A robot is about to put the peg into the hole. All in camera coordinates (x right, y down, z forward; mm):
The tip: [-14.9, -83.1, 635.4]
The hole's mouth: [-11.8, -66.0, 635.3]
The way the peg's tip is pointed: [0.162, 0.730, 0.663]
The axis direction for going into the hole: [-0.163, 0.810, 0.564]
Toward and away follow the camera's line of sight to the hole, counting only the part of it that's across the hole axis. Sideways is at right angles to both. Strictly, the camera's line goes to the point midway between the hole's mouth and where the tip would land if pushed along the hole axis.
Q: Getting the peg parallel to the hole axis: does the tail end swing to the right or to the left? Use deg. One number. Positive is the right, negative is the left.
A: 18

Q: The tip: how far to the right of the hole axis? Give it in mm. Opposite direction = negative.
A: -5.9

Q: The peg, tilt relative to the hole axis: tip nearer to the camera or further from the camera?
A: further

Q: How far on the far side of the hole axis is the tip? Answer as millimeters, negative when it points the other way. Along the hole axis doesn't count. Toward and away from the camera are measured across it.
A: 9.5
